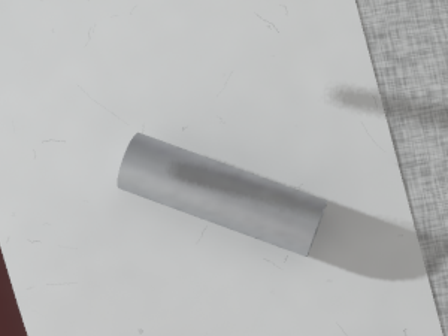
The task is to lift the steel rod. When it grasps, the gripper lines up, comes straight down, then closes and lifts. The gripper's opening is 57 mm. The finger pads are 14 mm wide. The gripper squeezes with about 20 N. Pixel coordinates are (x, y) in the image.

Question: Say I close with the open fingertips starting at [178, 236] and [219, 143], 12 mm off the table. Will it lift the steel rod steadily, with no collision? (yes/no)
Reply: yes
